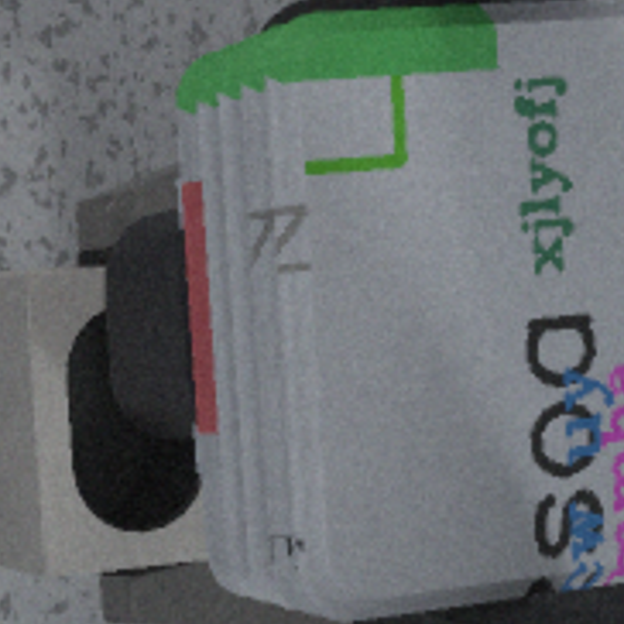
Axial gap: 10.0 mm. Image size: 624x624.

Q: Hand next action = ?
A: Shift the held object 11.8 mm toward the bottom of the picture. Then push it straight in.
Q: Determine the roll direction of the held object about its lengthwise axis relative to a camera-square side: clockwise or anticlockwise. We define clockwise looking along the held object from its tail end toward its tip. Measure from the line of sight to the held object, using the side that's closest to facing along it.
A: Anticlockwise
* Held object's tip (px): [166, 326]
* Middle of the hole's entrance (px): [137, 417]
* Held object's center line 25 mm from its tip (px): [265, 320]
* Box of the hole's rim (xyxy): [71, 307, 201, 527]
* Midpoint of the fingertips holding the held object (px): [371, 319]
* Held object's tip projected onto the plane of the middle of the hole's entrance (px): [133, 329]
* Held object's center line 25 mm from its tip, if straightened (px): [263, 317]
